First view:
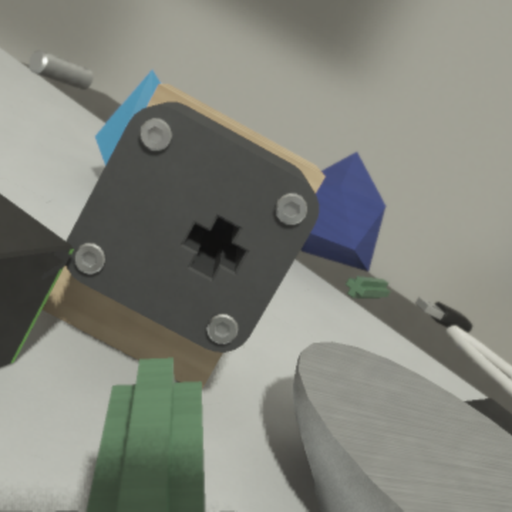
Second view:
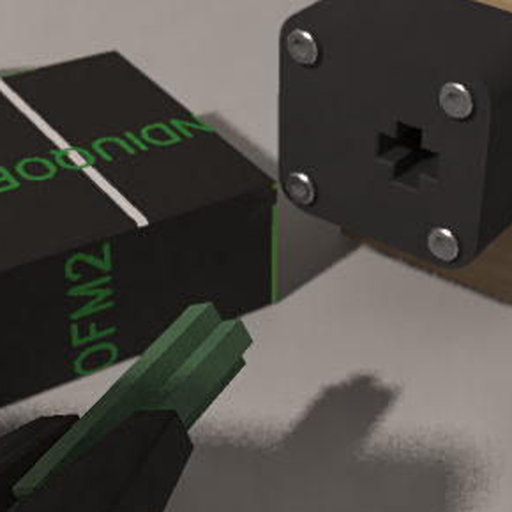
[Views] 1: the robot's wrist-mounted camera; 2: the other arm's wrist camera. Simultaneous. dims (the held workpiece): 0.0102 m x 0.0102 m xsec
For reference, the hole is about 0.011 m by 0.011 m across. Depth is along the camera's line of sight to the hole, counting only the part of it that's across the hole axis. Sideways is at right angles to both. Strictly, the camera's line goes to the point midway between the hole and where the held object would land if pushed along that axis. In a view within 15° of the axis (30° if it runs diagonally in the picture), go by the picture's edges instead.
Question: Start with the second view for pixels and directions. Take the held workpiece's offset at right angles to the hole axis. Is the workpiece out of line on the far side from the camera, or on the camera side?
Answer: On the far side from the camera, 6.0 mm.

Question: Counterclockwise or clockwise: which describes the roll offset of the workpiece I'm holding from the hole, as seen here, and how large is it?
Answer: Counterclockwise, 29°.

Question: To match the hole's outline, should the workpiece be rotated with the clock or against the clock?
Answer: with

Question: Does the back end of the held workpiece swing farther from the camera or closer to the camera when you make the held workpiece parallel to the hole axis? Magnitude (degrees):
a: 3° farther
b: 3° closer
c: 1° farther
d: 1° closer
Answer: a

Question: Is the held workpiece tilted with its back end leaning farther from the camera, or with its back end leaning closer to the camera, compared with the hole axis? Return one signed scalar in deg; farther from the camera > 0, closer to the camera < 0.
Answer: -3
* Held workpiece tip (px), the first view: (157, 395)
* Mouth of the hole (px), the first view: (214, 248)
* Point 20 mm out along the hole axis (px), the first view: (207, 281)
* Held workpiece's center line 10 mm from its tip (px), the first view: (153, 452)
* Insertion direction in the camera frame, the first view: [0.01, -0.14, 0.99]
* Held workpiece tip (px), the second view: (220, 332)
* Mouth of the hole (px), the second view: (406, 156)
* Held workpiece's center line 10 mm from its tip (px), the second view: (179, 377)
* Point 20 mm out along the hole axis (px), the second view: (334, 211)
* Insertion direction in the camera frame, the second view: [0.47, -0.43, 0.77]
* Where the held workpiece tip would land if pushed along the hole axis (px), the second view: (398, 192)
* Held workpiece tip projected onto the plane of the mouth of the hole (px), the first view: (191, 277)

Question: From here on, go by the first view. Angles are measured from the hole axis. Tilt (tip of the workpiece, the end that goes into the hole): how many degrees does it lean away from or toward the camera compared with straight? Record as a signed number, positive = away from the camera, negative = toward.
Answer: -4°
